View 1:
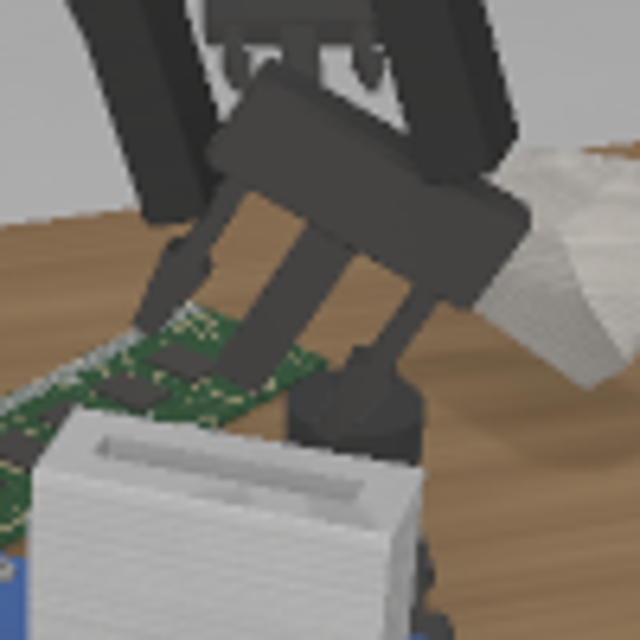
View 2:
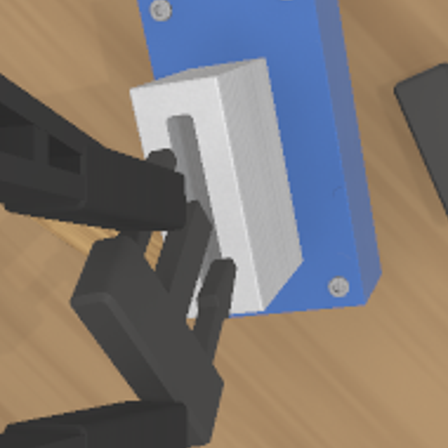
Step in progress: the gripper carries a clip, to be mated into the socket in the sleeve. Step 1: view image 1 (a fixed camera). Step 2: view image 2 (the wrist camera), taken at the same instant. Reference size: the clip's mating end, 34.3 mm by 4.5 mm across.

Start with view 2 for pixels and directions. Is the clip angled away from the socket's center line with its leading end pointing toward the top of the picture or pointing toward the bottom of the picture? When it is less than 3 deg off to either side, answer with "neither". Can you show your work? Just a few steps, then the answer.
Leading end at [195, 213]
30 mm back along its center line: [158, 331]
If it were straight, that would be at [132, 260]
The difference has a component of 77.0 px toward the bottom of the picture
At about 5.79 px/mm, that's 77.0 / 5.79 = 13.3 mm
Its rear end leans asin(13.3 / 30) = 26° that way, so its leading end points toward the top of the picture
Answer: up
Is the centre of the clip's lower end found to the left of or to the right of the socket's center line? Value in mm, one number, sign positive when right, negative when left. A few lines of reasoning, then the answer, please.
Leading end at [195, 213], socket at [197, 203]
Gap along the axis ≈ 11.5 mm
Pushed straight in, it lands at [214, 199]
Its miss has a component of 17.9 px right
Scale that way ≈ 4.8 px/mm
Offset = 17.9 / 4.8 = 3.7 mm
Answer: 3.7
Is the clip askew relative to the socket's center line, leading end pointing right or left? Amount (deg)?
left, 4 deg
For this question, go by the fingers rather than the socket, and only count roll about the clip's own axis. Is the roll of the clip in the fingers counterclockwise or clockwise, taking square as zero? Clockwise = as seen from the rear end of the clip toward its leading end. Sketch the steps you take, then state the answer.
Across its leading end, its midline runs from [184, 215] to [206, 211]
Square in the fingers, that would run from [183, 214] to [206, 213]
So it's rolled about 12° counterclockwise
Answer: counterclockwise
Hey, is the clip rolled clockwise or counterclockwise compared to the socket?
counterclockwise
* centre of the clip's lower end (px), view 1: [236, 377]
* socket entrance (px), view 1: [227, 468]
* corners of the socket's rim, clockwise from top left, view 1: [104, 434], [366, 482], [354, 503], [91, 455]
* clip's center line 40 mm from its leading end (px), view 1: [396, 144]
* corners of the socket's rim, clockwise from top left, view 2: [164, 117], [191, 113], [228, 286], [202, 288]
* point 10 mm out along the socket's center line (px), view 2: [179, 216]
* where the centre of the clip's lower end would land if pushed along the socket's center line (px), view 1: [232, 453]
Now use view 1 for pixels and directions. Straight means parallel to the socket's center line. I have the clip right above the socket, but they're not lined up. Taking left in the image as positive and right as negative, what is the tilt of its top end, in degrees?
-26°
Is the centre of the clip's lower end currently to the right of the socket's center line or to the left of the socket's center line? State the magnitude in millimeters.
right, 0.5 mm
